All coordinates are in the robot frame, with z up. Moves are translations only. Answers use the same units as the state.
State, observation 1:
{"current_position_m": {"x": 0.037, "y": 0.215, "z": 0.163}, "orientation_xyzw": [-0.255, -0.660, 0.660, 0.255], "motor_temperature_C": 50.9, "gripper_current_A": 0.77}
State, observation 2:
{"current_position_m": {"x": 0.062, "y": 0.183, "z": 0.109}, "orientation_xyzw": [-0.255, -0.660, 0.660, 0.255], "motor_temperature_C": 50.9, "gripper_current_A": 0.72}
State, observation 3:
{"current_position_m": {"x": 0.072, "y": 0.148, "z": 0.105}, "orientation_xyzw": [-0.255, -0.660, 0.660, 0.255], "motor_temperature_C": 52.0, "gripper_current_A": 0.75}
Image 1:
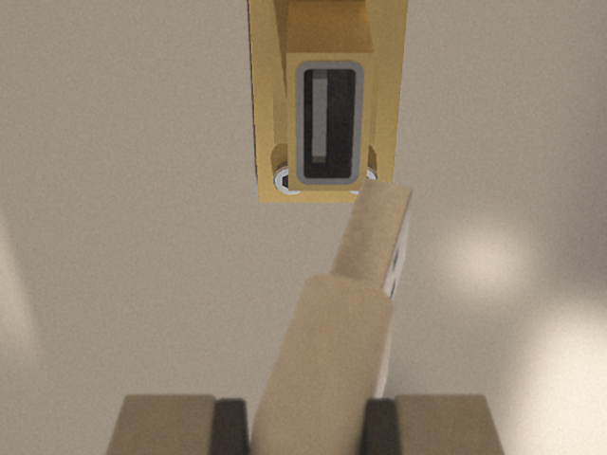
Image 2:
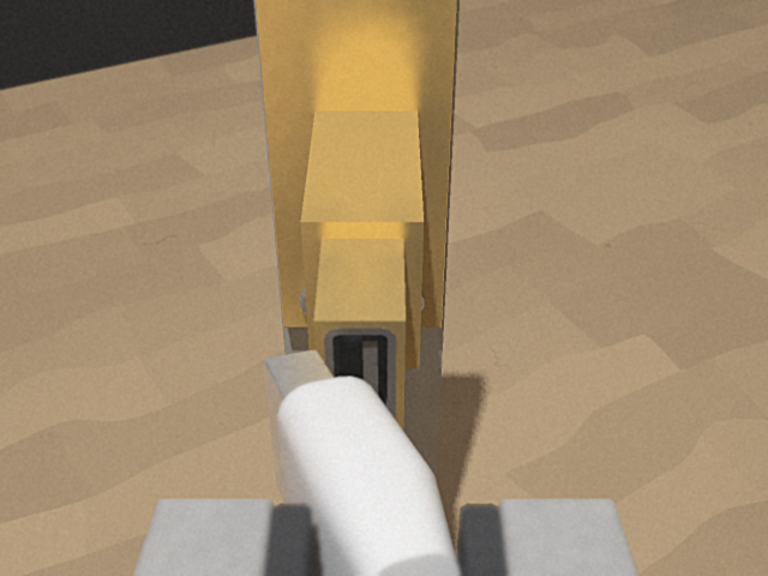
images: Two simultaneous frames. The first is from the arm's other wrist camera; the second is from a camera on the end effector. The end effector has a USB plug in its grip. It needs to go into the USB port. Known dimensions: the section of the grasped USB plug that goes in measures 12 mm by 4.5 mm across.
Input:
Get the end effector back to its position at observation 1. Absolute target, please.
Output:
{"x": 0.037, "y": 0.215, "z": 0.163}
